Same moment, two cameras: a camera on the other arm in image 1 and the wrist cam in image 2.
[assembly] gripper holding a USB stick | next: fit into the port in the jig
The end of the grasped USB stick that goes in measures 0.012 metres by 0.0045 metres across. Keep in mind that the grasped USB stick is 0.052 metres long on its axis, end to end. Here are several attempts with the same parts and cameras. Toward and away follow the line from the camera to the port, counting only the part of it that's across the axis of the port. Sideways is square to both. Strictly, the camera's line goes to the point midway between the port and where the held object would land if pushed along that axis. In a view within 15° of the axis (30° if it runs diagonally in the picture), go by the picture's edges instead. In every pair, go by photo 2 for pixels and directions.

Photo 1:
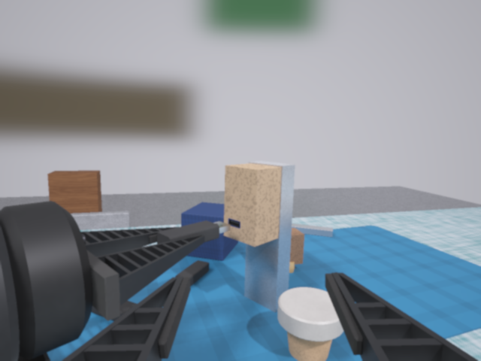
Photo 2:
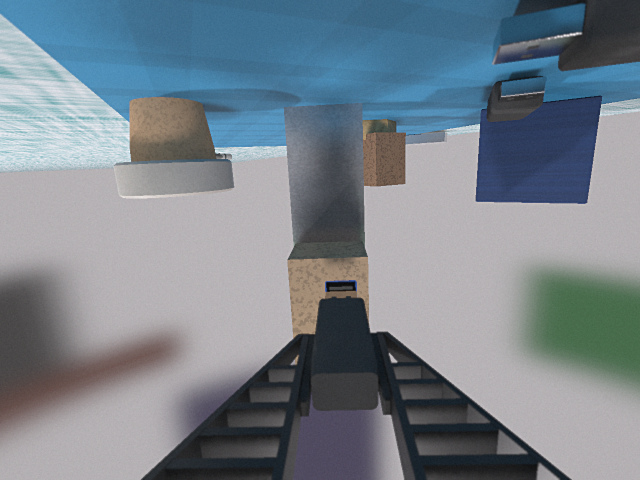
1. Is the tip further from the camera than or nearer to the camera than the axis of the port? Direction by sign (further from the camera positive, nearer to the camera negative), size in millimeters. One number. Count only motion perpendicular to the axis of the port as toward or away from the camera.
0

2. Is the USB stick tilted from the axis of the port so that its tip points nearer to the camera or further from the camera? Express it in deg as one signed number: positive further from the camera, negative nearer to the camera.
0

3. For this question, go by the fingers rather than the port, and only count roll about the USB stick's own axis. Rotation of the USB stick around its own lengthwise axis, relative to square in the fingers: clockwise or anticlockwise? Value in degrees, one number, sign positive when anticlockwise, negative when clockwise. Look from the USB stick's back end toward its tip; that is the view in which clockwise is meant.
0
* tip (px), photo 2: (341, 296)
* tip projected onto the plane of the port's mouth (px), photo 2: (340, 287)
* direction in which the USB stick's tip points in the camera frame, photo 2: [0.03, -0.23, 0.97]

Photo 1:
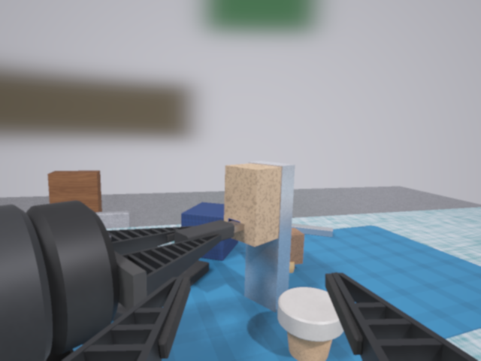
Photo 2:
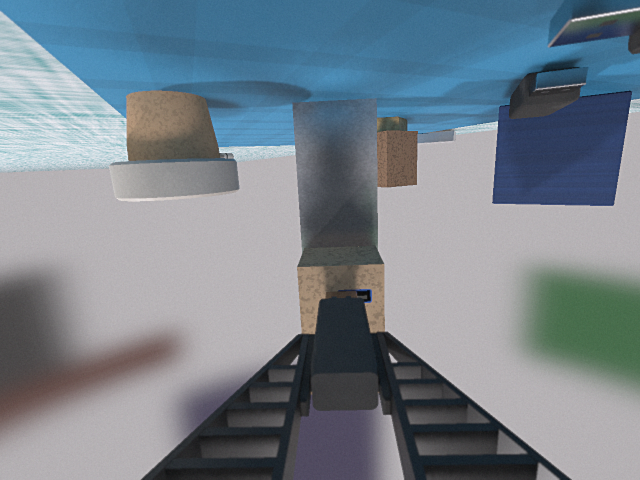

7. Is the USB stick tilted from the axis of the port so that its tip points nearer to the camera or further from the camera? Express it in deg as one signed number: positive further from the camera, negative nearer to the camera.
0

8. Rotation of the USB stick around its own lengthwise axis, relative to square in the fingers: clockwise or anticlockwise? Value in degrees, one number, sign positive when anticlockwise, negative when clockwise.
0
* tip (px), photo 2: (341, 296)
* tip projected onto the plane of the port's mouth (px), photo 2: (341, 296)
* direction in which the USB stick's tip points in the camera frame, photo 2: [0.03, -0.23, 0.97]

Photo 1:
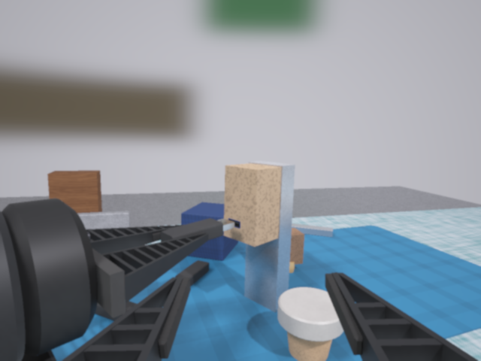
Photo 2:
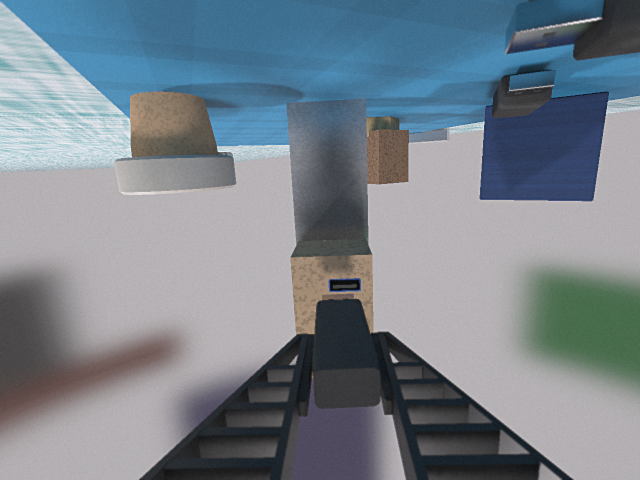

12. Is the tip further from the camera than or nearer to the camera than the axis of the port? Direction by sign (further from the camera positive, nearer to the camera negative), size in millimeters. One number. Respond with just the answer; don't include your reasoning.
3

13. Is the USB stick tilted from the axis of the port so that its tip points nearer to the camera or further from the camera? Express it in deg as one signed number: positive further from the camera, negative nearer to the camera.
2

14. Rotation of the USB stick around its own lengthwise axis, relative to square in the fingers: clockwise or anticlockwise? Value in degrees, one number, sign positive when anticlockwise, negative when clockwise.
0
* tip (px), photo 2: (337, 299)
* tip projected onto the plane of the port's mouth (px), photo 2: (337, 291)
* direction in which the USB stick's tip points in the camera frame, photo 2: [-0.01, -0.19, 0.98]

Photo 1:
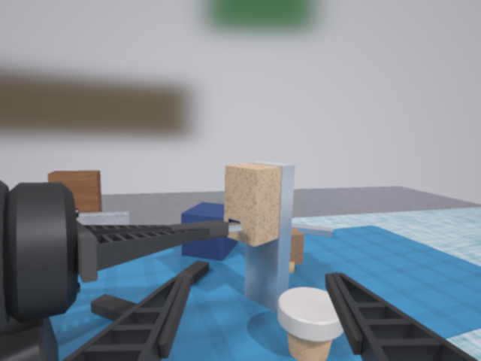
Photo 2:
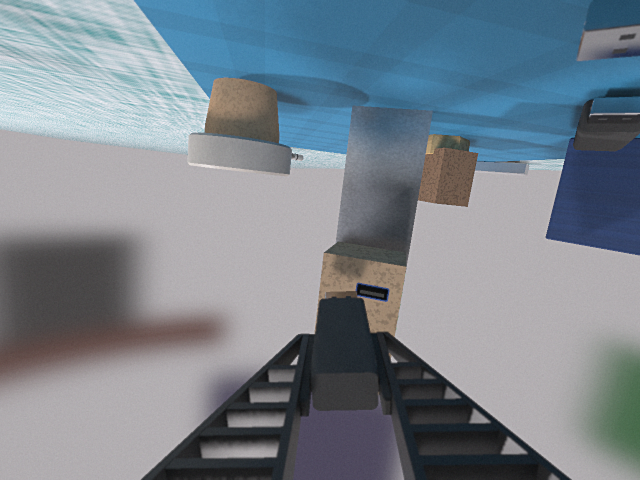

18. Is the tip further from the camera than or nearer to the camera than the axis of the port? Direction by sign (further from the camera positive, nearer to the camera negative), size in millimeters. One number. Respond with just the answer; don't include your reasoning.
5

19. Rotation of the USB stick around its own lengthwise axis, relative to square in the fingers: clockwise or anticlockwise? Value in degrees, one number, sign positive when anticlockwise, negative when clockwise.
0
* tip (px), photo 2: (341, 296)
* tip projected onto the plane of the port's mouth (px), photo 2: (344, 290)
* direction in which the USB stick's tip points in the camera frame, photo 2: [0.03, -0.23, 0.97]

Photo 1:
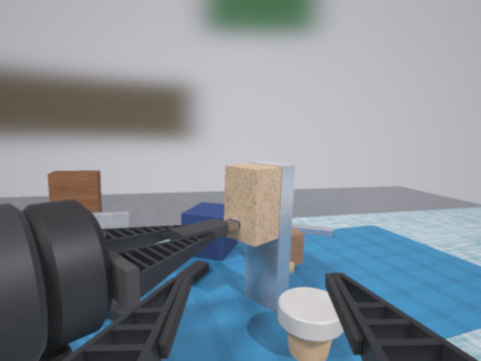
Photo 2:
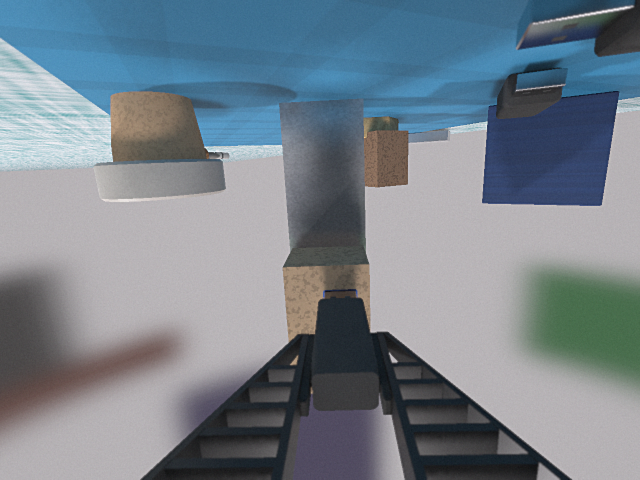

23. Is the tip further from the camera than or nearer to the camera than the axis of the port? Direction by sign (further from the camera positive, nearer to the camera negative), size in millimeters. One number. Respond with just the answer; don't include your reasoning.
0

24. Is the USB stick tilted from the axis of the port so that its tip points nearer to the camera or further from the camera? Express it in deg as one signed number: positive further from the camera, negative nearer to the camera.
0

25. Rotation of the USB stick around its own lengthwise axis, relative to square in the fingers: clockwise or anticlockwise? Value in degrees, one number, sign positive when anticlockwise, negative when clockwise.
0
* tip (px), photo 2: (340, 296)
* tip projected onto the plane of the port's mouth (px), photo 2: (340, 296)
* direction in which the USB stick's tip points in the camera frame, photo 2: [0.02, -0.23, 0.97]
